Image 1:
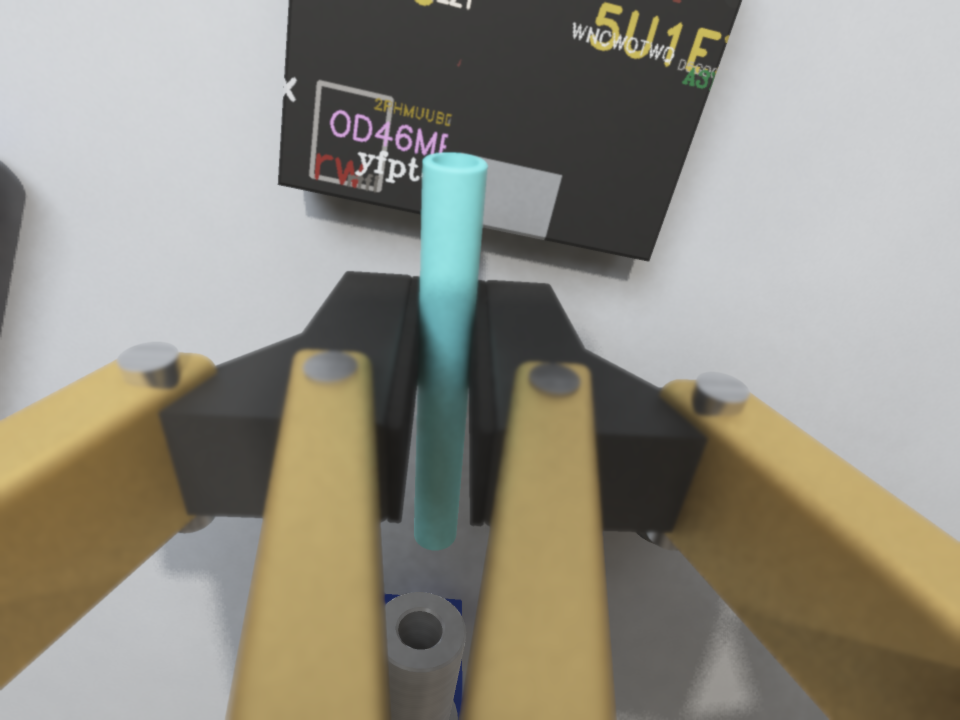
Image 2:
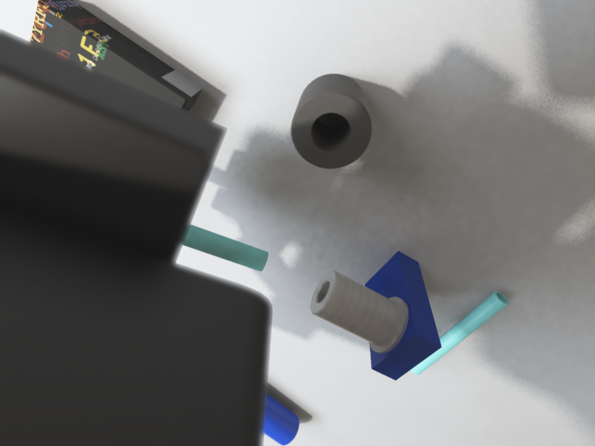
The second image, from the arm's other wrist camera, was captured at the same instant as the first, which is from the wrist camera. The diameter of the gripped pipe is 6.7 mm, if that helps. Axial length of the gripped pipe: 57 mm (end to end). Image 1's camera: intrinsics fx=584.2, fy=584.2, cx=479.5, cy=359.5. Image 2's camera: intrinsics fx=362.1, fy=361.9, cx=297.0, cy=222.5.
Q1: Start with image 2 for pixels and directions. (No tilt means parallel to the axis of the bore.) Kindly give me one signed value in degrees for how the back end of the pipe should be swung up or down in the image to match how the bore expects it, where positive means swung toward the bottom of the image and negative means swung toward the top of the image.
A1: -8°
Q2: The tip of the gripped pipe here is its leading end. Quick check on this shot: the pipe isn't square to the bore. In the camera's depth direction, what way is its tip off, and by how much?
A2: Away from the camera, 2°
